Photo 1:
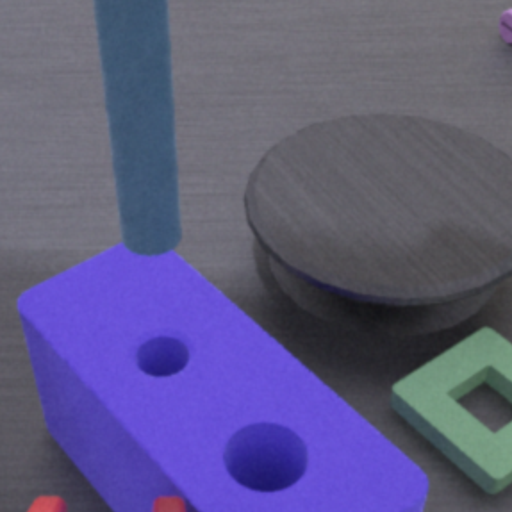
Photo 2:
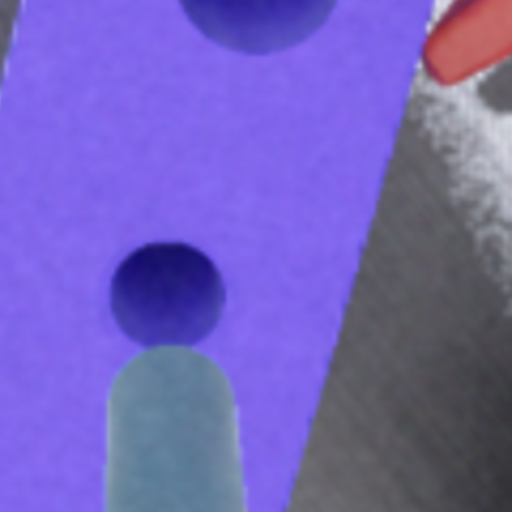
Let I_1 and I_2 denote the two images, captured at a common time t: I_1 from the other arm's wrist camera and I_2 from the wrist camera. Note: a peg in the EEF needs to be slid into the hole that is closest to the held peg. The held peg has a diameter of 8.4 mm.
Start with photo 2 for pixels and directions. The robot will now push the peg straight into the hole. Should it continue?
Yes. It's lined up and straight, so guide it straight in.
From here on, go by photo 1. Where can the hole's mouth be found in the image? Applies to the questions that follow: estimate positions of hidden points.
(162, 352)
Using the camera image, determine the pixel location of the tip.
(151, 235)
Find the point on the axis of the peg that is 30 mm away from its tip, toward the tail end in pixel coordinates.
(134, 38)
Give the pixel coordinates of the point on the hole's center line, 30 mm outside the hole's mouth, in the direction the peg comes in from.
(148, 202)
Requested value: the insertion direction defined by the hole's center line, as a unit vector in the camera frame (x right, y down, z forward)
[0.03, 0.69, 0.72]
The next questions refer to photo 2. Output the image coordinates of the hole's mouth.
(167, 300)
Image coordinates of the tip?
(171, 406)
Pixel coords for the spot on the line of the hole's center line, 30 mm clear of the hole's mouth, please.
(171, 435)
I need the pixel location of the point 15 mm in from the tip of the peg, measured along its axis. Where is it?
(174, 485)
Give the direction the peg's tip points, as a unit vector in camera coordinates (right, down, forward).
[0.04, -0.26, 0.97]
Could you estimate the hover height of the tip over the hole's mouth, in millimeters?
24.1 mm
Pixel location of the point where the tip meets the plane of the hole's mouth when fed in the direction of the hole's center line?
(167, 300)
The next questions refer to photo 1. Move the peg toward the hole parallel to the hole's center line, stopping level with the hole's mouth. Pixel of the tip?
(161, 352)
